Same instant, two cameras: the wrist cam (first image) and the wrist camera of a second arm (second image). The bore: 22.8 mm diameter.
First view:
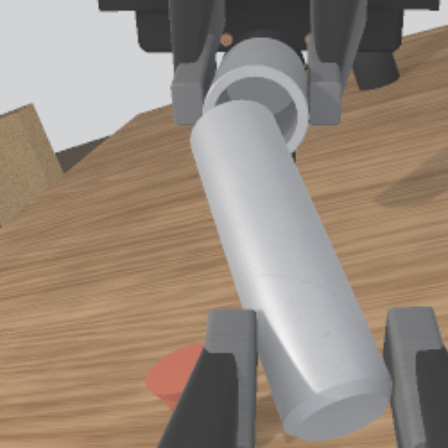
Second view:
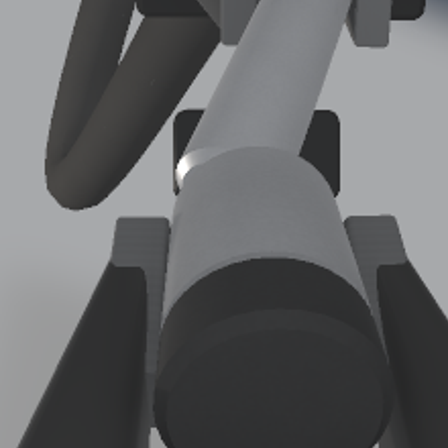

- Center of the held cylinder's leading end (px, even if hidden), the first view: x=231, y=129
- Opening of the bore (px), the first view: x=255, y=117
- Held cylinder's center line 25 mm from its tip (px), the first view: x=259, y=201
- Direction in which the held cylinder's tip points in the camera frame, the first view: [-0.29, -0.71, 0.64]
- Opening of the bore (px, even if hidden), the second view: x=255, y=222
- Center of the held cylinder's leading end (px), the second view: x=224, y=195
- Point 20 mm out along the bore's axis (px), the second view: x=250, y=177
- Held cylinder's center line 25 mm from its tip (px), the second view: x=260, y=112
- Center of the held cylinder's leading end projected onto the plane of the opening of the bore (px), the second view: x=226, y=234
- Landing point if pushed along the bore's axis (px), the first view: x=236, y=109

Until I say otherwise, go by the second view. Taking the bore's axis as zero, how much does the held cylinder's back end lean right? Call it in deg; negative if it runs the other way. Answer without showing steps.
20

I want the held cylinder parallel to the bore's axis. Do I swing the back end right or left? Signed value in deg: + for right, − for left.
-20

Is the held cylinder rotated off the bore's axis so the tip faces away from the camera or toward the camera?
Away

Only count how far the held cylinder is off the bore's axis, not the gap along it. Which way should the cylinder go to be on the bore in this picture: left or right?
right

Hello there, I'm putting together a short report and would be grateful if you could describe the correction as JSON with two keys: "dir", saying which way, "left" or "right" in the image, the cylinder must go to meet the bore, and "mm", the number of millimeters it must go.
{"dir": "right", "mm": 5.2}

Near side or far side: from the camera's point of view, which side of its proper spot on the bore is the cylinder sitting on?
Far side

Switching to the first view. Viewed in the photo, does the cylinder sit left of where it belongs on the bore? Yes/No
Yes

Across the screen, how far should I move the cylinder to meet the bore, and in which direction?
5.4 mm to the right
